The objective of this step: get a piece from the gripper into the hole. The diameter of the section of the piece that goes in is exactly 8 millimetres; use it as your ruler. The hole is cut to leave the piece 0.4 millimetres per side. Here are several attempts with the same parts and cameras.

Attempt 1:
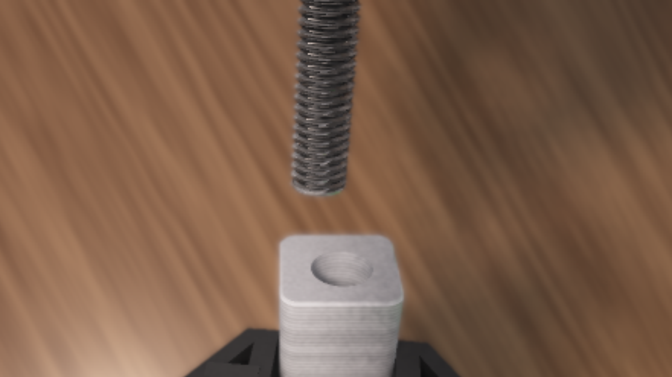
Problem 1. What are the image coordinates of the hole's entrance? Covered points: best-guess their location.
(341, 268)
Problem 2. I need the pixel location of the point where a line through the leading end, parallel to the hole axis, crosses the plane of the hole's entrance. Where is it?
(315, 245)
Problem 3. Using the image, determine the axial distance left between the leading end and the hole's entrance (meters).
0.0096

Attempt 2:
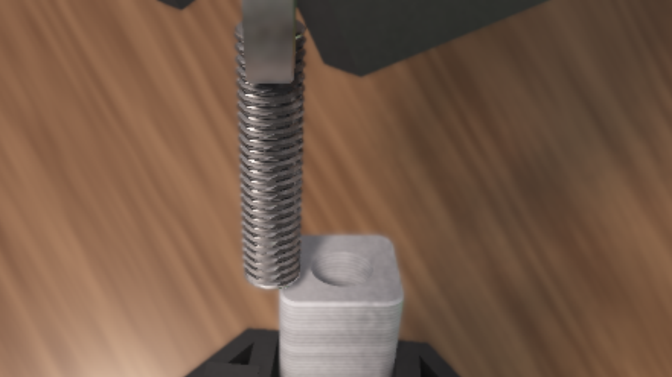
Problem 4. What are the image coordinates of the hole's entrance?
(341, 268)
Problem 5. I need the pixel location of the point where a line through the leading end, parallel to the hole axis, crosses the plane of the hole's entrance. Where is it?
(271, 284)
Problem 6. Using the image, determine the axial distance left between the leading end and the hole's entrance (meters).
0.0017

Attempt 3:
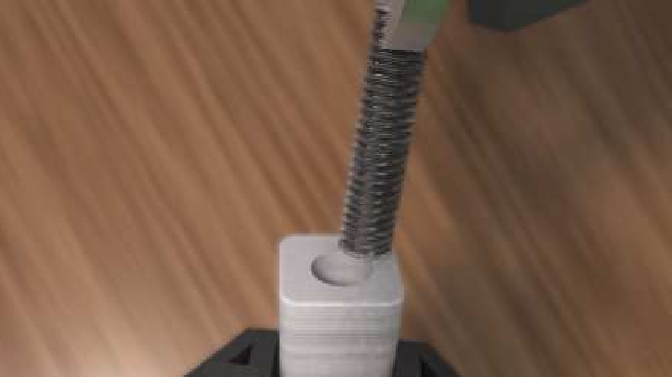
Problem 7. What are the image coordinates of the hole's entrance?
(341, 268)
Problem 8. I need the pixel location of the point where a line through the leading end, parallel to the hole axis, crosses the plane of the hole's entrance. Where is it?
(363, 253)
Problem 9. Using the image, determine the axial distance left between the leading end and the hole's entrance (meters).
0.0008

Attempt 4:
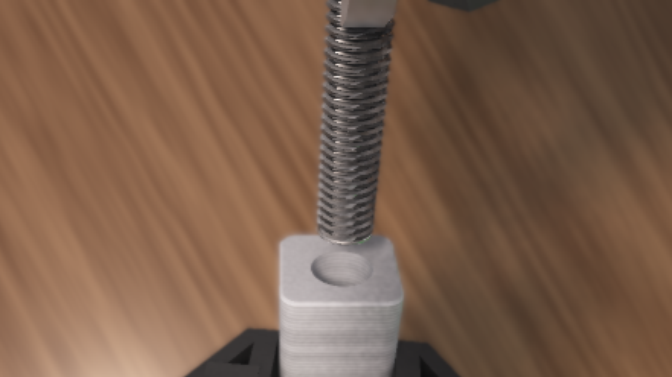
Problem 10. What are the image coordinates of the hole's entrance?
(341, 268)
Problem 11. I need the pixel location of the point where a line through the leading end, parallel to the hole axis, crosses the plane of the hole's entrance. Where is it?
(341, 268)
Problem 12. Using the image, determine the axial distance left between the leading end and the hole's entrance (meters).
0.0060

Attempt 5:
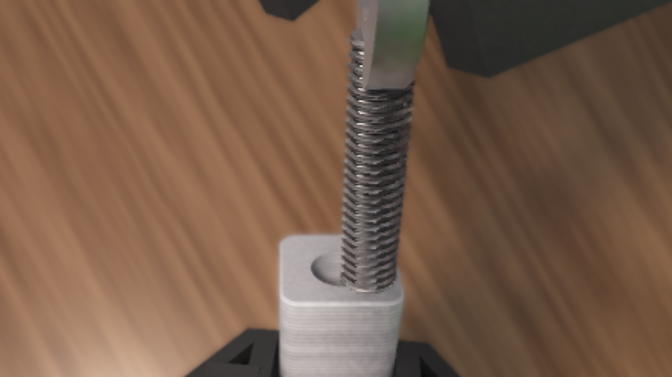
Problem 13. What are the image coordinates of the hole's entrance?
(341, 268)
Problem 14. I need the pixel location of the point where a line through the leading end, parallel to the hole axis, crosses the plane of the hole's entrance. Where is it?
(367, 280)
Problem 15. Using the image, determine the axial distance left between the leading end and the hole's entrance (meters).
0.0003

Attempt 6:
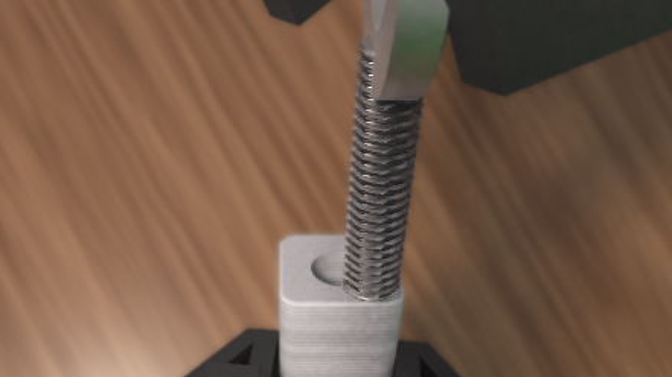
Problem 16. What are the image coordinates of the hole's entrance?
(341, 268)
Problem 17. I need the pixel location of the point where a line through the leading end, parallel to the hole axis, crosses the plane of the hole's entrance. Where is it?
(370, 287)
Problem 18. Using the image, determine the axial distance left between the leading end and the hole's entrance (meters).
0.0002

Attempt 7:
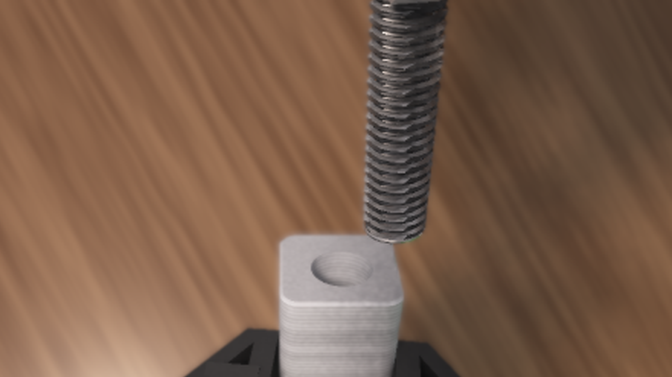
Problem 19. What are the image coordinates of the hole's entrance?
(341, 268)
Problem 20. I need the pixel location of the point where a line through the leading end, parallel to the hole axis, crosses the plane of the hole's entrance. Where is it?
(385, 298)
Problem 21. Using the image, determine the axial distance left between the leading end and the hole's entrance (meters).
0.0109

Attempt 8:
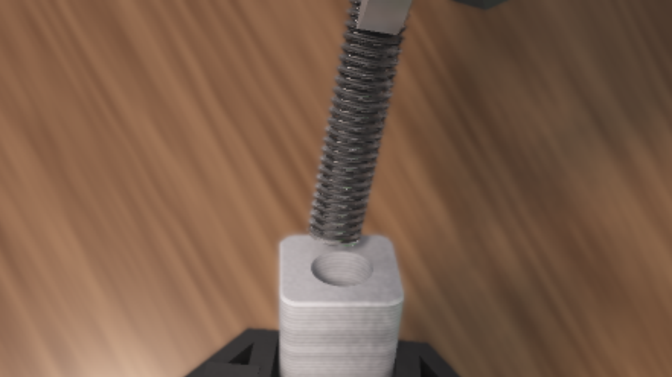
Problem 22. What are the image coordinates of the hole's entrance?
(341, 268)
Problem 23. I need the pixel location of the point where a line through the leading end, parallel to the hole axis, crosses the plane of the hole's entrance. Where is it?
(332, 254)
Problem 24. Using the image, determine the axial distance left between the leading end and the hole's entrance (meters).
0.0032
